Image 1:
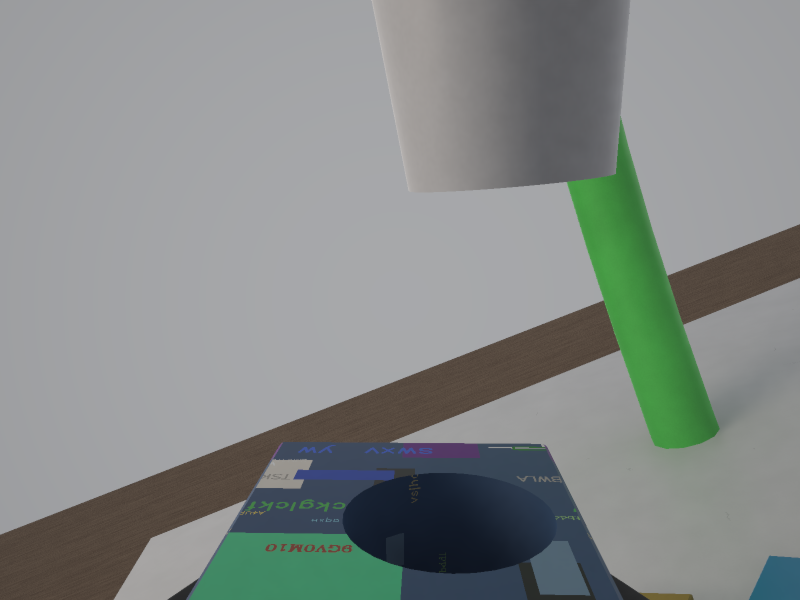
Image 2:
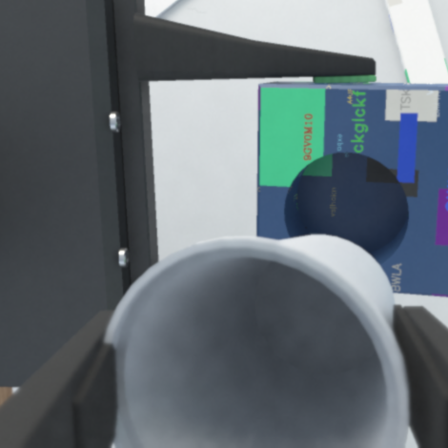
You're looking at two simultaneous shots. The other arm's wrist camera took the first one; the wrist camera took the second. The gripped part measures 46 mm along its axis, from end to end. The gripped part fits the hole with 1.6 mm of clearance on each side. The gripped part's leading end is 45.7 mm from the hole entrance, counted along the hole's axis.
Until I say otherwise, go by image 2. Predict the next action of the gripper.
Swing the gripped part's rear end 4° right and 5° down in the image, pivoting on its tip. Move the gripped part 7.7 mm up in the image. Then push it straight in.
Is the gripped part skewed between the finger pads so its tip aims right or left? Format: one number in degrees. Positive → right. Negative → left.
16
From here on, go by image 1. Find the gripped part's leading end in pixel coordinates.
x=509, y=181
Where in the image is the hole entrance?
x=448, y=515
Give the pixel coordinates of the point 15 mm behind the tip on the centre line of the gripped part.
x=502, y=60
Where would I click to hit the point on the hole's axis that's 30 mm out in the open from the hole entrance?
x=449, y=302
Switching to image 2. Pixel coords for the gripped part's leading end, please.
x=321, y=307
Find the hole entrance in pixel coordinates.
x=345, y=214
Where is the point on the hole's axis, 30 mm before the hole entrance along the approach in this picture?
x=329, y=244
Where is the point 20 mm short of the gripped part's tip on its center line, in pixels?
x=295, y=337
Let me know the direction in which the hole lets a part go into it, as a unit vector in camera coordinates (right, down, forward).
[0.24, -0.21, 0.95]
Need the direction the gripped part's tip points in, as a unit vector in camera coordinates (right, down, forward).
[0.30, -0.12, 0.95]
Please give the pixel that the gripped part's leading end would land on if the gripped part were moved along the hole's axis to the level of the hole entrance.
x=346, y=245
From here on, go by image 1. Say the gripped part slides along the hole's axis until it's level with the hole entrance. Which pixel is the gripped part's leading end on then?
x=503, y=513
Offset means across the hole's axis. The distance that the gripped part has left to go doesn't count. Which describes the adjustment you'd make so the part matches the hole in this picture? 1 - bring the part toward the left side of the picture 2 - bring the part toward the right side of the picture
1
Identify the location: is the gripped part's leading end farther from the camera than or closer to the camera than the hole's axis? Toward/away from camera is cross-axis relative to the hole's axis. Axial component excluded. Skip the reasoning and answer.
Farther
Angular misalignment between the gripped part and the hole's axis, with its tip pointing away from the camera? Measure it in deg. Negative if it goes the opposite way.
4
